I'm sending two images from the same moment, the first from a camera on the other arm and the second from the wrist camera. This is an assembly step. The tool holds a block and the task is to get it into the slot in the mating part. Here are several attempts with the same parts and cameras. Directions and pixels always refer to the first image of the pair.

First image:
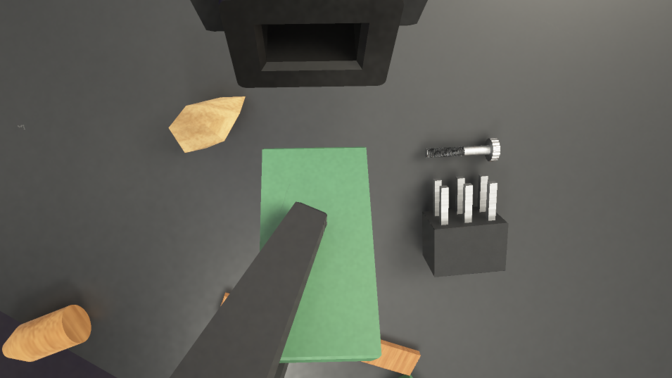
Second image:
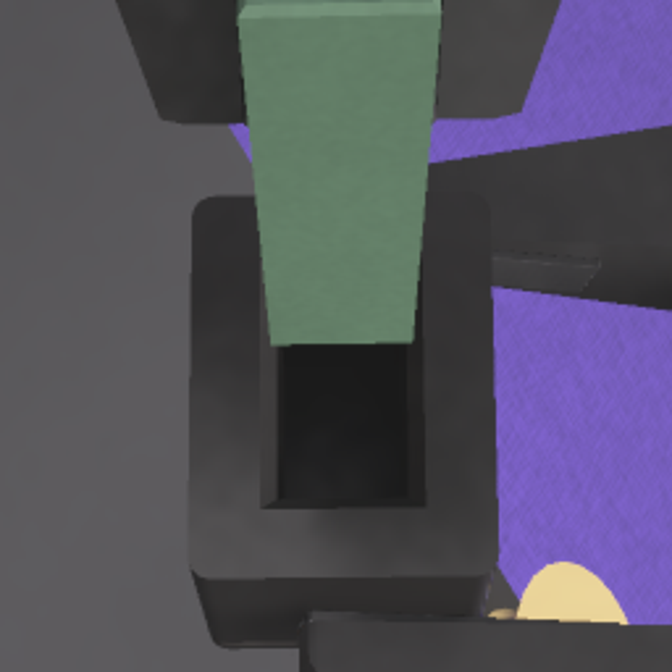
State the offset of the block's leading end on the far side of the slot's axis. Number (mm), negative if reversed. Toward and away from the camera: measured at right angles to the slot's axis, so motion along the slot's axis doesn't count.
0
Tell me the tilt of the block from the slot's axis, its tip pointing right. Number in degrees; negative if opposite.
0
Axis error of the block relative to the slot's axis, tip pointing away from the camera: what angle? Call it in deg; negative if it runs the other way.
0
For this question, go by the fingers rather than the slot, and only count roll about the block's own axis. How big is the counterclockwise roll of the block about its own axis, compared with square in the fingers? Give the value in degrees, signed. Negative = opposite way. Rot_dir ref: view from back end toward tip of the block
0
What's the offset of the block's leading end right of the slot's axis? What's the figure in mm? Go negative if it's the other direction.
0
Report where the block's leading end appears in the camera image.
[314, 159]
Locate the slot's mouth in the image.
[311, 48]
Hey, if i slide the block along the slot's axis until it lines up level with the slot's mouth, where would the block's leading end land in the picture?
[311, 48]
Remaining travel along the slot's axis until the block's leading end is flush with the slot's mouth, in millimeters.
27 mm

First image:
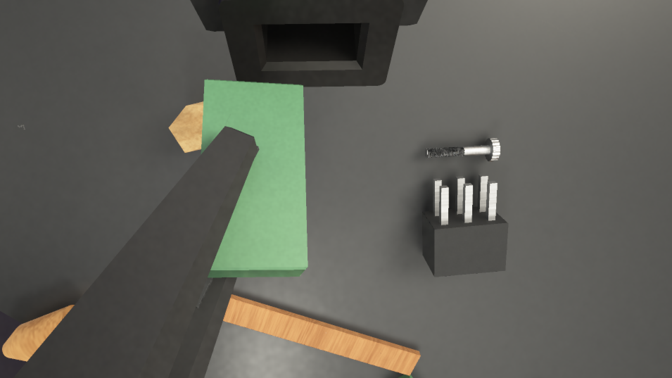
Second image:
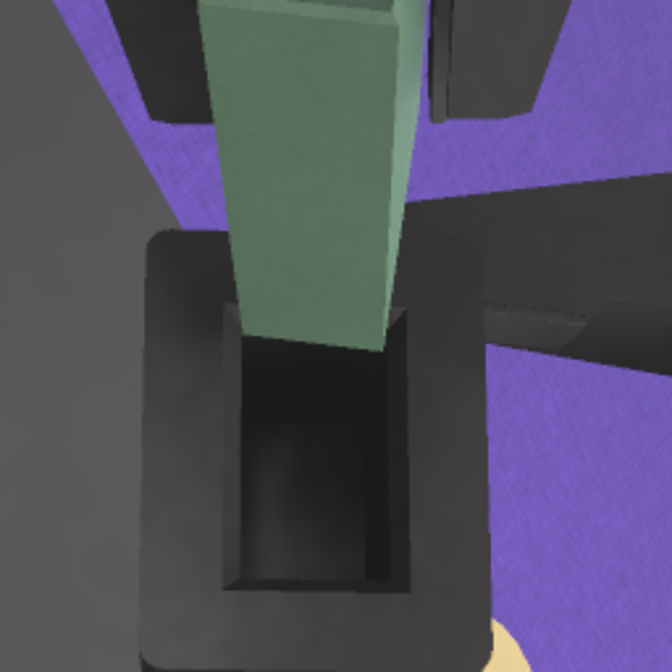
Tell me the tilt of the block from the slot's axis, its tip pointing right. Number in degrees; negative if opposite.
-1
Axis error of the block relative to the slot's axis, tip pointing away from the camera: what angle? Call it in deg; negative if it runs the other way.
-5
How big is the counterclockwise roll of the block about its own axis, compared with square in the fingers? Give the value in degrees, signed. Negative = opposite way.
-8
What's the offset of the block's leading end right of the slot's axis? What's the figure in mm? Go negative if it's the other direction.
-12
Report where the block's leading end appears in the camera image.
[254, 94]
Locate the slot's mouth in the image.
[311, 48]
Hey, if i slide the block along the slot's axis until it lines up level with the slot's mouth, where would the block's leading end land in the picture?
[255, 48]
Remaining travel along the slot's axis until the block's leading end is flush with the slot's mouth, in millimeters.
12 mm
